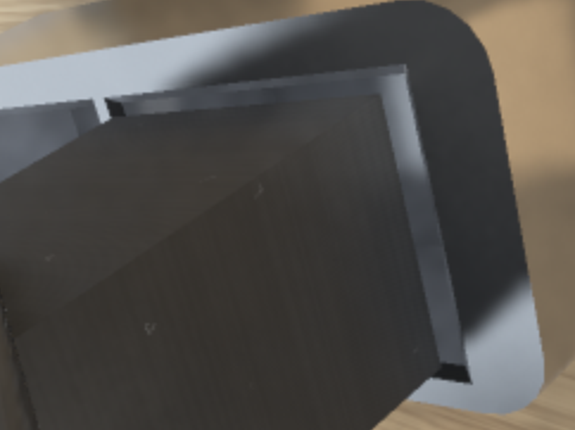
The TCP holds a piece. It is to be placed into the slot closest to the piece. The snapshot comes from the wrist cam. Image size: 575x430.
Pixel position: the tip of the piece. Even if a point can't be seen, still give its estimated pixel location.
[264, 232]
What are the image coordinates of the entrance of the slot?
[272, 229]
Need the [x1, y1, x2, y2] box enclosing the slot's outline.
[114, 79, 458, 371]
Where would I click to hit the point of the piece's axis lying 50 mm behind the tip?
[50, 385]
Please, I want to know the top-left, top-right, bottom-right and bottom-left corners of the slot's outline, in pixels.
[114, 107], [396, 79], [458, 371], [188, 332]
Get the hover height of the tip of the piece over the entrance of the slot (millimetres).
3.0 mm
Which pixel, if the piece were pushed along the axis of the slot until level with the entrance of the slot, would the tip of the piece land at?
[276, 224]
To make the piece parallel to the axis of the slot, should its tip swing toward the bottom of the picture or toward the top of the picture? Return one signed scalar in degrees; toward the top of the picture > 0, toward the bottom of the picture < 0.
0
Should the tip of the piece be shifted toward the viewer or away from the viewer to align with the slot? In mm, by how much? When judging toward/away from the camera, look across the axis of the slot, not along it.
Away, 1.3 mm
